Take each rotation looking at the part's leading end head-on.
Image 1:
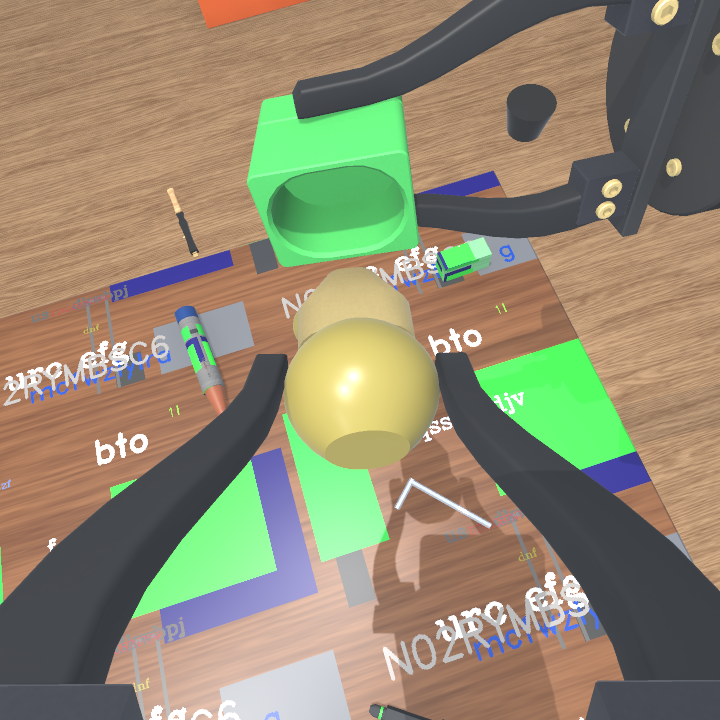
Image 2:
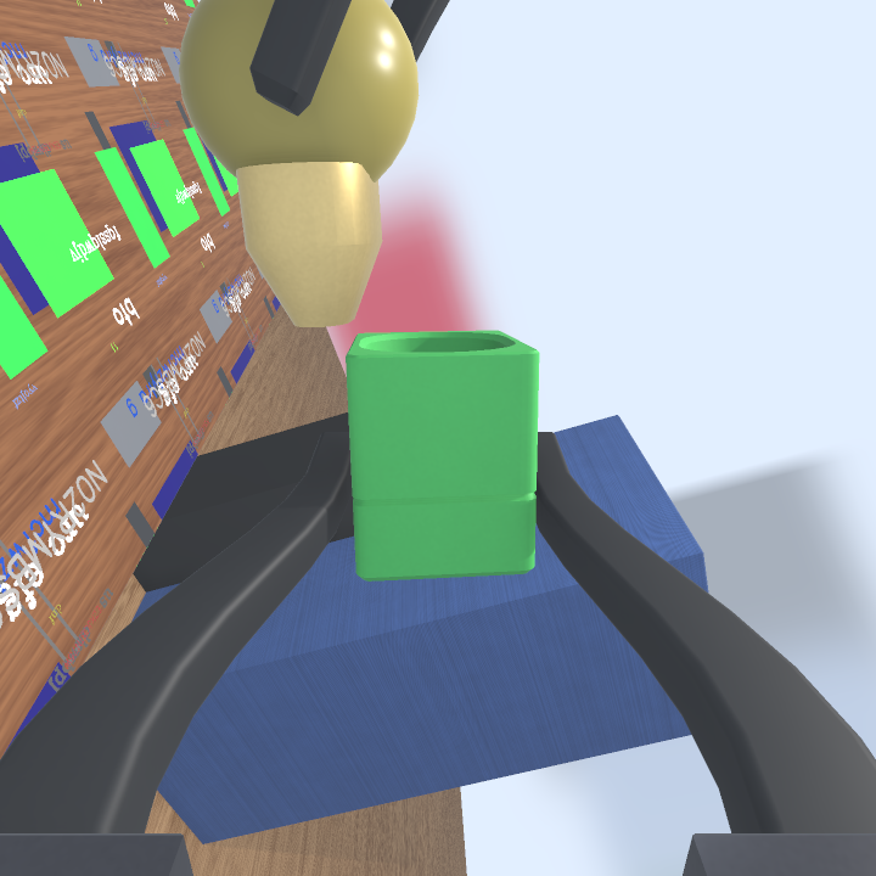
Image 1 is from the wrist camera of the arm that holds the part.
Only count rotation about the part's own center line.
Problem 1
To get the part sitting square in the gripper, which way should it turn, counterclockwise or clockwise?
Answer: Counterclockwise
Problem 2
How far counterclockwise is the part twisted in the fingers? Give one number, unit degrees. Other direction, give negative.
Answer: -2
